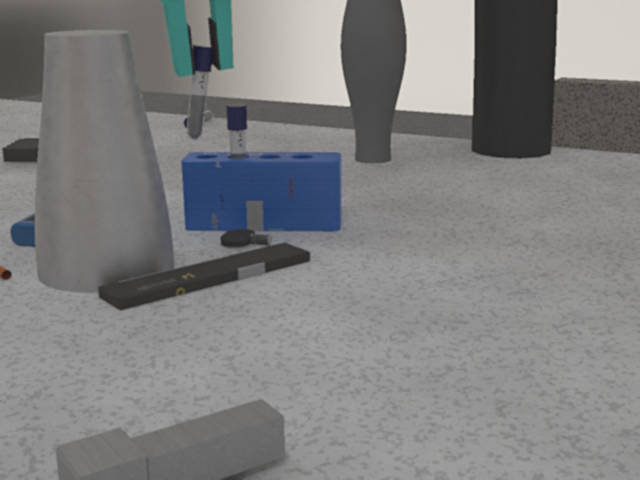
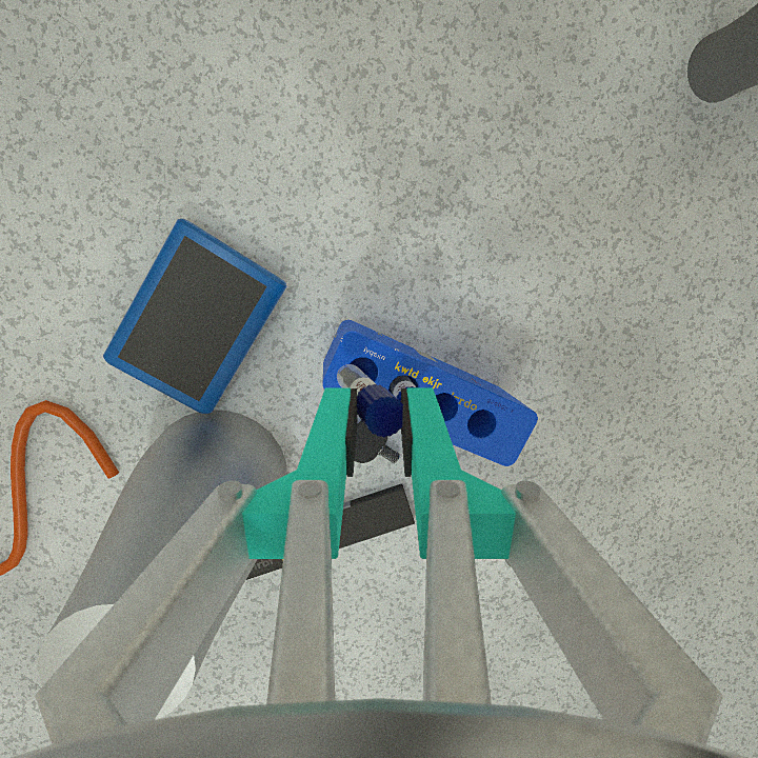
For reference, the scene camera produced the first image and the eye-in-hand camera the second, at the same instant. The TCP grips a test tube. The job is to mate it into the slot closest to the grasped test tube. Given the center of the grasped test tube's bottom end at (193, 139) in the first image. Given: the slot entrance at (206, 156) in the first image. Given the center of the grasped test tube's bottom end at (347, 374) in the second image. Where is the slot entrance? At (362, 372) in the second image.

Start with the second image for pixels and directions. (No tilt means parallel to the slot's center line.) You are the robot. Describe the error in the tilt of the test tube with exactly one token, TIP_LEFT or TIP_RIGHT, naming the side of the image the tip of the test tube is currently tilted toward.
TIP_LEFT

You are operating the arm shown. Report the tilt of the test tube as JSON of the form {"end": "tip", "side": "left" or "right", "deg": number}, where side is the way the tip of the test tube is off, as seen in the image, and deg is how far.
{"end": "tip", "side": "left", "deg": 9.0}

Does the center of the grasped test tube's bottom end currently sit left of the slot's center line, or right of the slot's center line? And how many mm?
left, 6.4 mm

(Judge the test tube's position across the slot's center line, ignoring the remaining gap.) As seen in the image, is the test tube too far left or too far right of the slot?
Too far left

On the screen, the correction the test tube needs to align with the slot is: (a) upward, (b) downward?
(b) downward

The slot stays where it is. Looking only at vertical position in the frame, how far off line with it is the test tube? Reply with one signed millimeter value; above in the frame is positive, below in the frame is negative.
+1.8 mm
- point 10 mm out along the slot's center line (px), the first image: (205, 139)
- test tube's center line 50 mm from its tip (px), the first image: (203, 49)
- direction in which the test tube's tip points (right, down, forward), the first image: [-0.14, 0.96, 0.24]
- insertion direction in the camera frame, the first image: [0.01, 0.96, 0.29]
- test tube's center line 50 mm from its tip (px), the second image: (384, 414)
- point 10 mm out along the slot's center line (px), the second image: (364, 378)
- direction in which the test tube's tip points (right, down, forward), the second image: [-0.26, -0.23, 0.94]
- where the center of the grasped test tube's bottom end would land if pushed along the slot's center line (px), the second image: (346, 368)
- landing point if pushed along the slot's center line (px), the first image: (194, 157)

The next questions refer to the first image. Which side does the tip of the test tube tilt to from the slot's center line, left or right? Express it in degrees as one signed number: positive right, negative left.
-8.8

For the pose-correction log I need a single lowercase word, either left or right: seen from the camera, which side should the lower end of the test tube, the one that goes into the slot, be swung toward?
right
